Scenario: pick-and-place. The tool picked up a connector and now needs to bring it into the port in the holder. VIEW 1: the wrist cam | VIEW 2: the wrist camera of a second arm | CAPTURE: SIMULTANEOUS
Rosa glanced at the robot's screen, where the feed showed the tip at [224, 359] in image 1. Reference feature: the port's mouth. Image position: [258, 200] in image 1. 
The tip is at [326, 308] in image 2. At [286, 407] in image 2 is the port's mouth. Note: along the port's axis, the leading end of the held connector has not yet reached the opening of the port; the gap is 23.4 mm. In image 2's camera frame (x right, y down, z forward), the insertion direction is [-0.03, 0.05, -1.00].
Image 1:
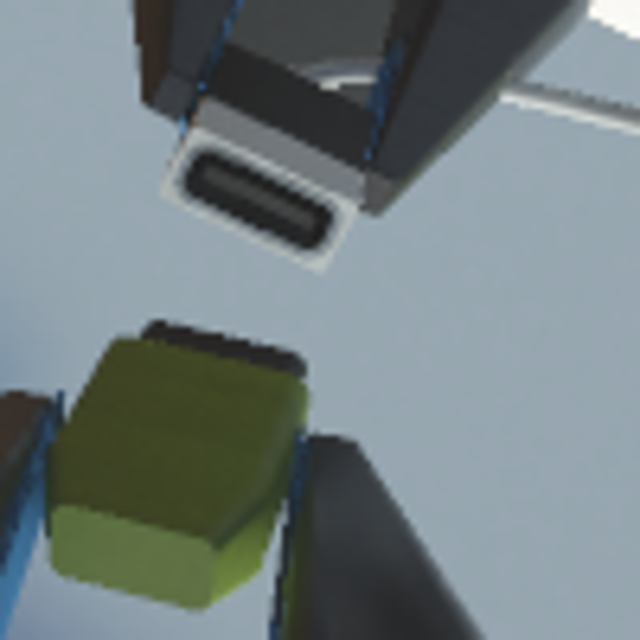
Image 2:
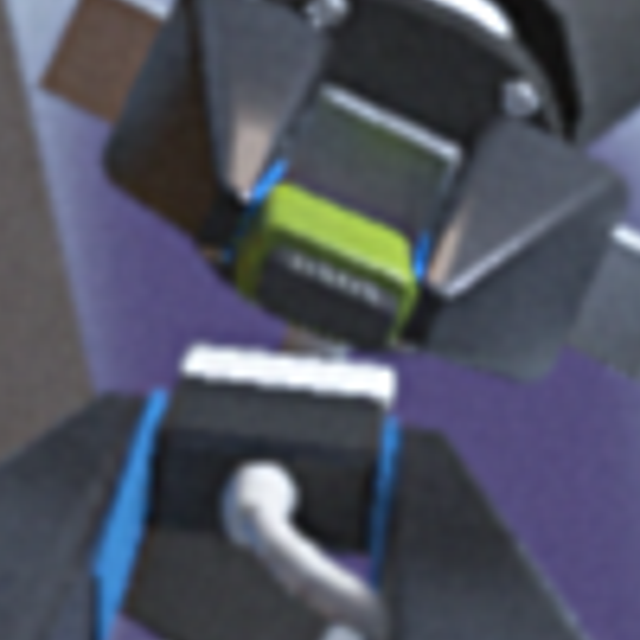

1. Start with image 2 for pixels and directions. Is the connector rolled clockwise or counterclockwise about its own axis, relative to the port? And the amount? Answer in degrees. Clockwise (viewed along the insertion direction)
19° counterclockwise
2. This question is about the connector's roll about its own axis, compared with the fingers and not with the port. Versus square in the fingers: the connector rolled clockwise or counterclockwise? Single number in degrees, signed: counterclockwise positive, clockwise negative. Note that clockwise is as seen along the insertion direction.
0
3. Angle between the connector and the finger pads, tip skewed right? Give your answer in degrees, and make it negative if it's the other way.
8
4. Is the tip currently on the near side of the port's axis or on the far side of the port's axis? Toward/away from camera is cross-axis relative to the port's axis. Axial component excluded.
near side
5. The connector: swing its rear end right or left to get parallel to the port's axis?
right
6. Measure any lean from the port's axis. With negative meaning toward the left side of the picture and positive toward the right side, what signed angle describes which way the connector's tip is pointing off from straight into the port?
+6°
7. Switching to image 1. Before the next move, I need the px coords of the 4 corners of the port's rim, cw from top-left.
[200, 144], [340, 211], [315, 256], [177, 190]
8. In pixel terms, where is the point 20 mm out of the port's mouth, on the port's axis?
[229, 301]
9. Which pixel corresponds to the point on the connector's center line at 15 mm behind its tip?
[178, 456]
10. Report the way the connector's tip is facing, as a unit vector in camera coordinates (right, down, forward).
[0.22, -0.34, 0.91]
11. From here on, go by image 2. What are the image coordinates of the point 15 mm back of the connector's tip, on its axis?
[324, 266]
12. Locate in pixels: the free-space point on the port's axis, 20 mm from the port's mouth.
[304, 349]
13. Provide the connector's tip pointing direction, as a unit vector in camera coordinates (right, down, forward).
[0.06, 0.12, -0.99]
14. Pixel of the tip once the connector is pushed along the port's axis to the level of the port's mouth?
[308, 370]
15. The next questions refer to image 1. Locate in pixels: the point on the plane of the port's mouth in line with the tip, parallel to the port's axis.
[257, 235]
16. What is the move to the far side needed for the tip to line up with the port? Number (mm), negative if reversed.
-4.3
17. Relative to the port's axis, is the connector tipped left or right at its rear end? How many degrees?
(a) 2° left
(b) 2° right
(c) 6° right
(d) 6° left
d
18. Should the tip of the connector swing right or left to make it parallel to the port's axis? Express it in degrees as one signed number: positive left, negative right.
6
